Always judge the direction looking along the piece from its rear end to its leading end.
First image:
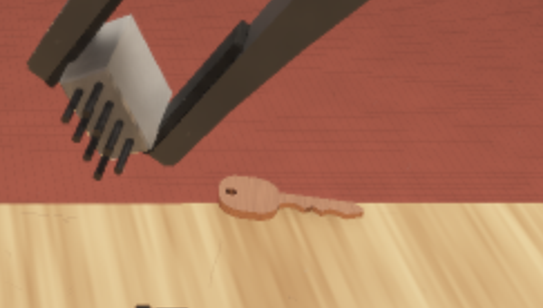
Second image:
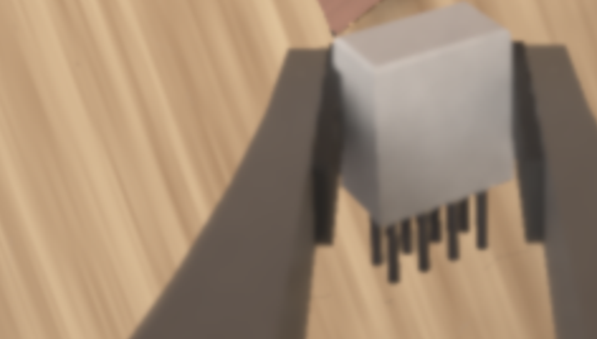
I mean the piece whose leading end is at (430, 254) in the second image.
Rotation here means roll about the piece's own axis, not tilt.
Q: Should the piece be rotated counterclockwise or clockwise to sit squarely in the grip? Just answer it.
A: clockwise

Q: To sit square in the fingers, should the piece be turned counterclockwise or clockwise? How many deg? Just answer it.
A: 30.1 degrees clockwise
